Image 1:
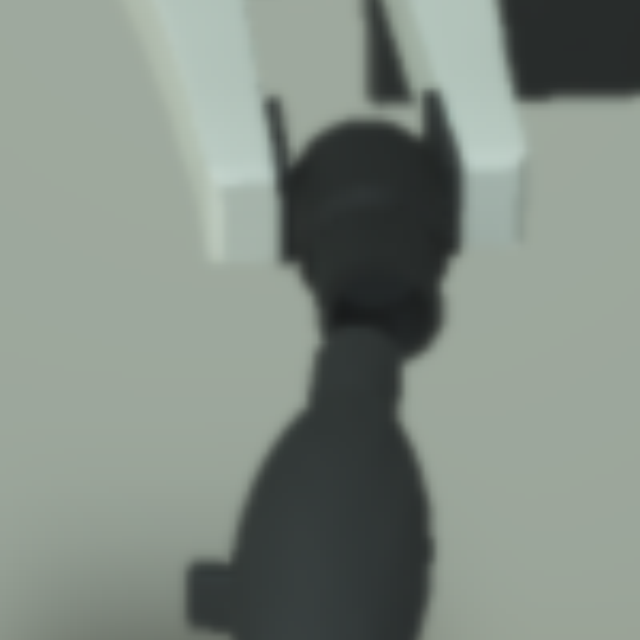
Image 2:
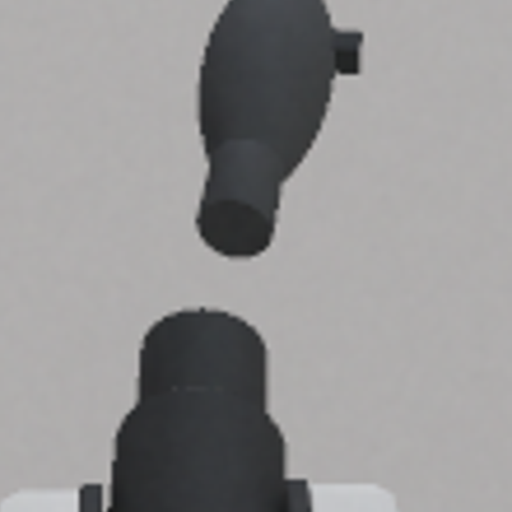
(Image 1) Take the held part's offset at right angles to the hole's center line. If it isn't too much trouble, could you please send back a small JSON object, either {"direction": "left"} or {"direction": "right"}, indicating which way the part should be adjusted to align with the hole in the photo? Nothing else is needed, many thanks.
{"direction": "right"}
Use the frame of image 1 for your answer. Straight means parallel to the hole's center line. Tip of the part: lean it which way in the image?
Left
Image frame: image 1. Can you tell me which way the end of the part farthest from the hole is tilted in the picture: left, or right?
Left
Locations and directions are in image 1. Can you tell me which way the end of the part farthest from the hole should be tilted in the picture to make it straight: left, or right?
Right
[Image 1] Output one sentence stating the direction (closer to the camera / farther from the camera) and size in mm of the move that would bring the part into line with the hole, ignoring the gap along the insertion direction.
Move it 3.6 mm farther from the camera.
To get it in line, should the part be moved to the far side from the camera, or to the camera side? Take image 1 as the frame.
To the far side from the camera, 3.6 mm.
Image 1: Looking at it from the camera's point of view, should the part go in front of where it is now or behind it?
behind
